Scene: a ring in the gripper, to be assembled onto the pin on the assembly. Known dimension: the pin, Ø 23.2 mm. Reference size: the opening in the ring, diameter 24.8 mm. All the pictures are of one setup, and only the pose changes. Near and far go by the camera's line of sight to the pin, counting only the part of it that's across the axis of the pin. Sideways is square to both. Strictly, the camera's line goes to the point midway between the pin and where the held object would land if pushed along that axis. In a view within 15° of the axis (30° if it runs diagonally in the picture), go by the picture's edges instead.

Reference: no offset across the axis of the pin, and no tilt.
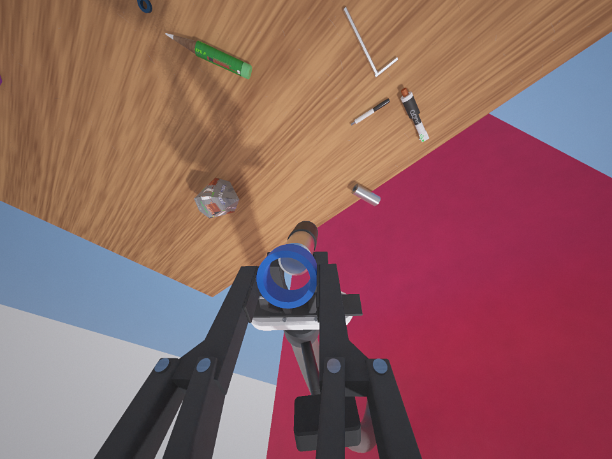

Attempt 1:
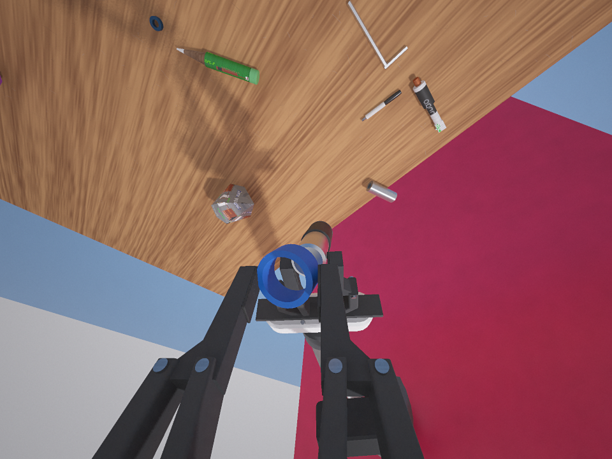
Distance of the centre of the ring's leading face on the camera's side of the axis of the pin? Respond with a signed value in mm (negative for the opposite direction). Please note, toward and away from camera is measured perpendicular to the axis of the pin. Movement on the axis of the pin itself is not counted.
-3.1

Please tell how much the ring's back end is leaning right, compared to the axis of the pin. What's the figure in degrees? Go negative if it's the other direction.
-8.6
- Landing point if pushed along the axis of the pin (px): (298, 261)
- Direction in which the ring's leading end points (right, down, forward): [0.29, -0.16, 0.94]
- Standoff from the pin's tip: 15.8 mm

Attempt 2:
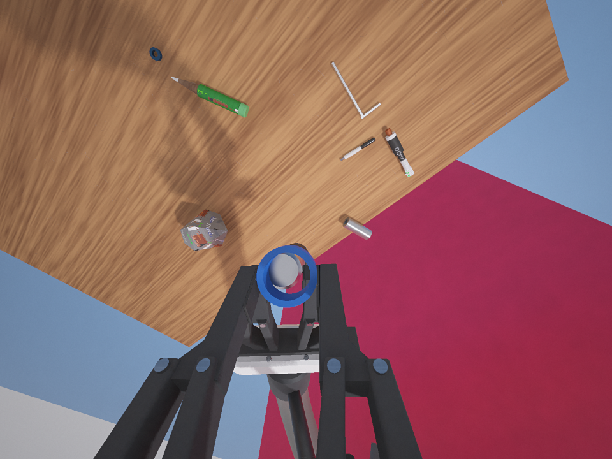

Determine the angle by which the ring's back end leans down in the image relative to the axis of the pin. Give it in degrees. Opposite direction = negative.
0.0

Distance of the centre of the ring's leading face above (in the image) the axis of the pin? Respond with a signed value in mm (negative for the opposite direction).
-0.9

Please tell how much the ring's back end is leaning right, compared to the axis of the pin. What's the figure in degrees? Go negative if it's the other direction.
0.0
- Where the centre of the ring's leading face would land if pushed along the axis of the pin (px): (290, 272)
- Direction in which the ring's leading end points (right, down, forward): [0.02, 0.04, 1.00]

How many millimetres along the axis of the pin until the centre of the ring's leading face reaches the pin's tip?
Hard to tell when looking along the axis: about 0 to 6 mm. A side view would help.

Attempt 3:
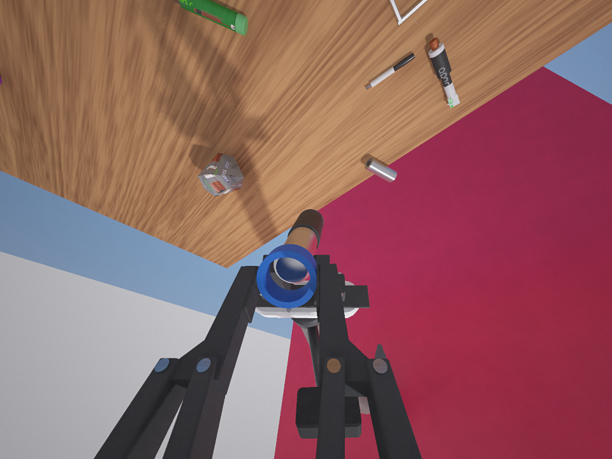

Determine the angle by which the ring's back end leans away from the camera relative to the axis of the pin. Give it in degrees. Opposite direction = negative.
-9.4

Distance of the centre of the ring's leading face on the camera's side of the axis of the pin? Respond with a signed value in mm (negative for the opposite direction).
0.3

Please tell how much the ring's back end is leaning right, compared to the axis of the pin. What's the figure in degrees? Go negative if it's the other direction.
0.0
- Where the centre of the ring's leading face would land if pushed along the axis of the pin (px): (291, 267)
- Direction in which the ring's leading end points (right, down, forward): [0.06, -0.17, 0.98]
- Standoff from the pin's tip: 2.7 mm

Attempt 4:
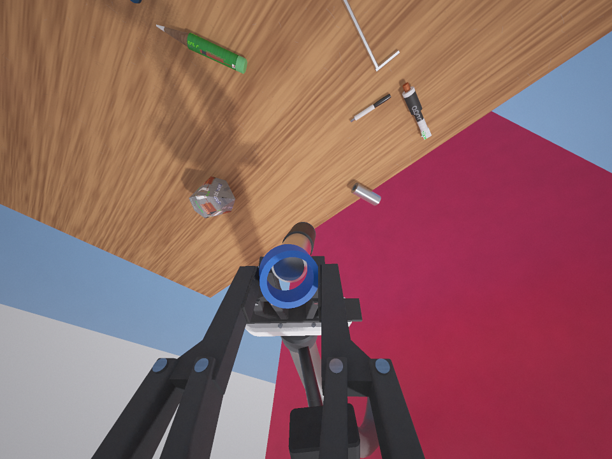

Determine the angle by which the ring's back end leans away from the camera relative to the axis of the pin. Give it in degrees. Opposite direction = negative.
-8.0

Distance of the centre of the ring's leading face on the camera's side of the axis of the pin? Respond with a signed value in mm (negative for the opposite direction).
0.0

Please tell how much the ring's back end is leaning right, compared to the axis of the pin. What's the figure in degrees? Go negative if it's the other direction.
15.9
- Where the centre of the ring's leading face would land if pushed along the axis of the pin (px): (288, 266)
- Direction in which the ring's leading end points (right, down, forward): [-0.25, -0.16, 0.96]
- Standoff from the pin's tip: 6.8 mm

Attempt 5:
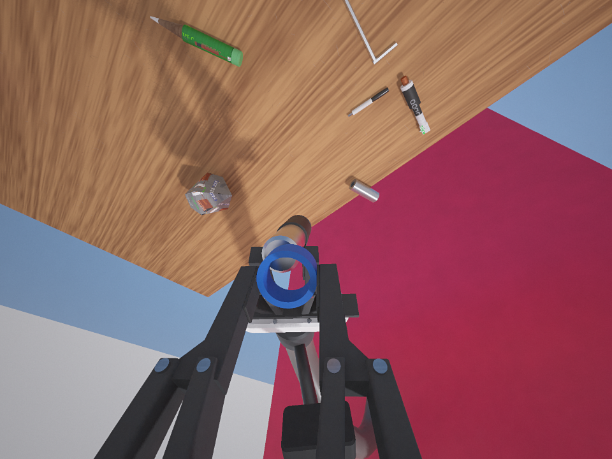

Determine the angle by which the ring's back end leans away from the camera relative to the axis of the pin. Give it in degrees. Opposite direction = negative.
0.0

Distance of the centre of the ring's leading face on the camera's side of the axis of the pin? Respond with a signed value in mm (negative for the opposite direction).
-4.3

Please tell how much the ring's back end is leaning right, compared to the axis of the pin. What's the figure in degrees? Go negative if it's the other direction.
0.0
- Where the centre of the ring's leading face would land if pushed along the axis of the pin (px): (291, 268)
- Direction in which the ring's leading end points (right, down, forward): [0.06, -0.17, 0.98]
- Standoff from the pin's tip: 2.2 mm

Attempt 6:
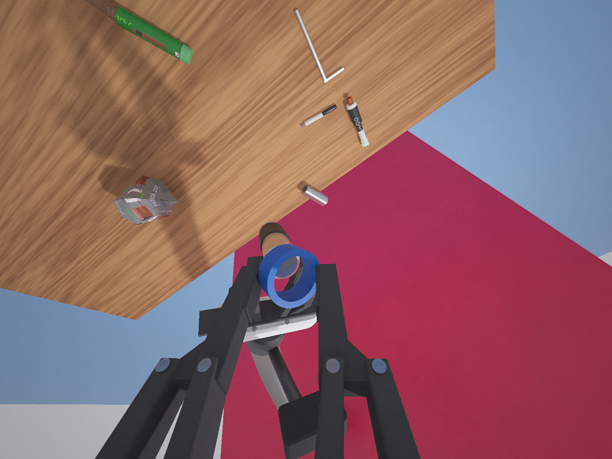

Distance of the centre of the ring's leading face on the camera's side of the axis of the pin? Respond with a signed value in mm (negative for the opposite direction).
-0.4

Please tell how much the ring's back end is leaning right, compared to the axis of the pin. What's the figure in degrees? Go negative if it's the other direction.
16.7
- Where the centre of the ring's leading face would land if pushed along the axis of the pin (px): (282, 263)
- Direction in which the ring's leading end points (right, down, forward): [-0.52, -0.14, 0.84]
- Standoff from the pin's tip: 12.6 mm

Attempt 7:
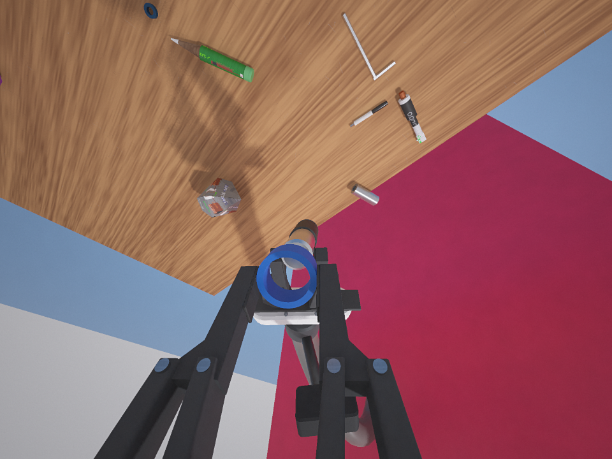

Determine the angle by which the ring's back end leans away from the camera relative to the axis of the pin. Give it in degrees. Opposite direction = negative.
0.0

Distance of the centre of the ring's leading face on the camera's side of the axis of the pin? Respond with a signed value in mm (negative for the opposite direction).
-0.3

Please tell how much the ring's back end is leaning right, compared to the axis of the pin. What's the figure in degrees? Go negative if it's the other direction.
0.0
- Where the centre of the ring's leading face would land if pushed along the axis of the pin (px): (296, 255)
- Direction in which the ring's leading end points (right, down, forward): [0.06, -0.17, 0.98]
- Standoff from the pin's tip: 28.2 mm
